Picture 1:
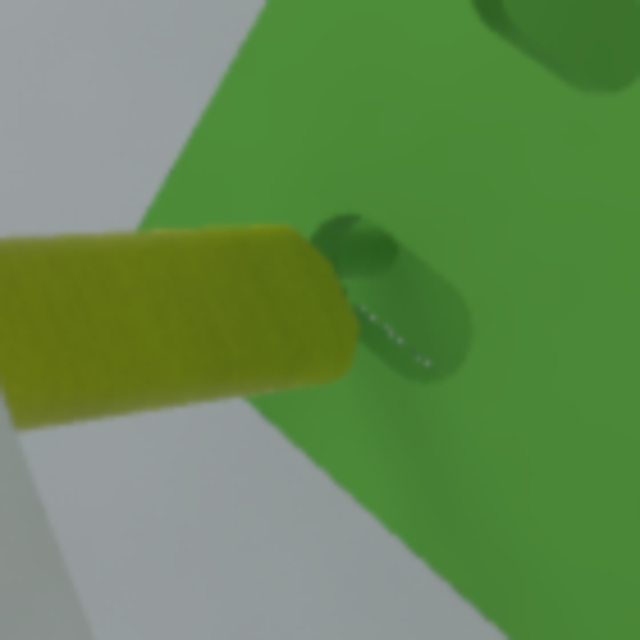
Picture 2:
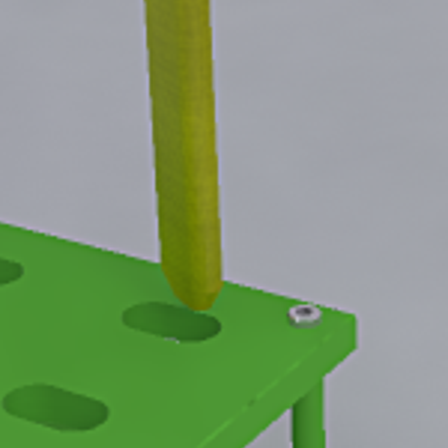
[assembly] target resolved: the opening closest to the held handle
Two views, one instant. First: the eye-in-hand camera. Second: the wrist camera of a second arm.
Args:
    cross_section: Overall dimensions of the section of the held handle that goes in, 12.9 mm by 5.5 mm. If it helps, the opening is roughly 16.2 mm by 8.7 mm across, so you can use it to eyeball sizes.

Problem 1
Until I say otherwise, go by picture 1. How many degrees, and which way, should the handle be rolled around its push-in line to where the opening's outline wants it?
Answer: 27° counterclockwise.

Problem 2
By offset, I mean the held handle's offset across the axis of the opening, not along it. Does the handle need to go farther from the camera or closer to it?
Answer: Closer to the camera, by 3.4 mm.
